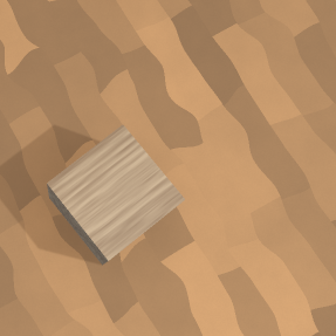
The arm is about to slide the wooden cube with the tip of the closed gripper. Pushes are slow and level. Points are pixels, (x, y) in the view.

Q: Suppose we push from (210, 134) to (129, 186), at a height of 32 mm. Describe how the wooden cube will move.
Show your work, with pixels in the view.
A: In the view, it goes mostly left.
The center of mass is at (112, 198).
The push's line passes through the center of mass.
Pushing left, through the center of mass, slides it with almost no turn.
Answer: It slides along with almost no turn.
